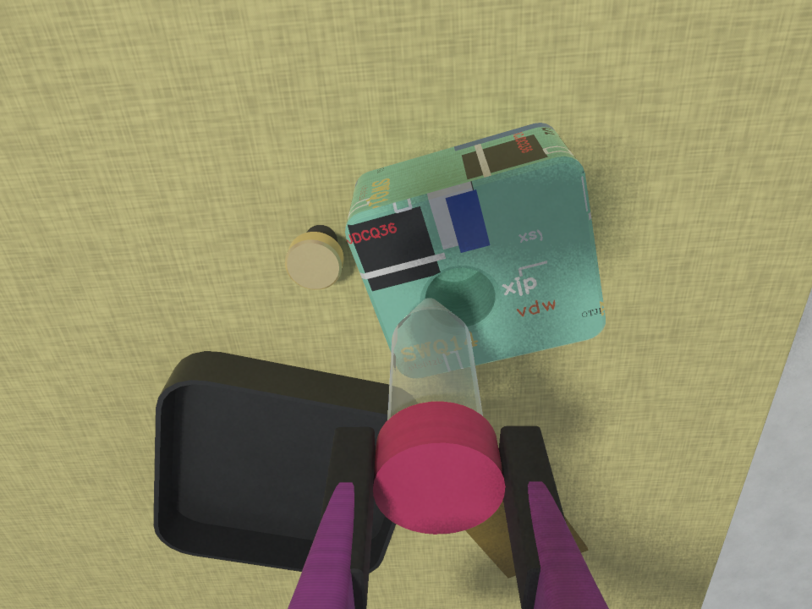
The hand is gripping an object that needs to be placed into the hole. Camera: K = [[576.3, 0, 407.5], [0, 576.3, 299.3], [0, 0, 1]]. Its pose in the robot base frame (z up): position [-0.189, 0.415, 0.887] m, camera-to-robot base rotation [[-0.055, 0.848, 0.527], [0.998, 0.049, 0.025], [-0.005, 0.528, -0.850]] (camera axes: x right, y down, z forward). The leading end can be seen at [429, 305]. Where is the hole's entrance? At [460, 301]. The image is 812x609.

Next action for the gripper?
Move the object 11 mm to the right and 4 mm away from the viewer. Then push it straight in.
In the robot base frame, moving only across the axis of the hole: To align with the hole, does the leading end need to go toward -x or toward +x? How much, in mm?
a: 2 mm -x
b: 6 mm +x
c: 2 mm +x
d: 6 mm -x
c
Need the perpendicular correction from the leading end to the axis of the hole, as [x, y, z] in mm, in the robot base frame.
[1.8, 11.8, 0.0]
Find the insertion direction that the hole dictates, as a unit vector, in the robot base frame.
[0.00, 0.00, -1.00]
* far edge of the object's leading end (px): [430, 313]
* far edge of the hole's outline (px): [462, 330]
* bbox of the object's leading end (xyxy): [420, 298, 438, 313]
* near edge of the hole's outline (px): [458, 270]
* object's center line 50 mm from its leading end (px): [434, 398]
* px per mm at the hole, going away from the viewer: 2.3
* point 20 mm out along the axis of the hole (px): [464, 332]
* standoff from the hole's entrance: 7 mm
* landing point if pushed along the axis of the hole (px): [428, 295]
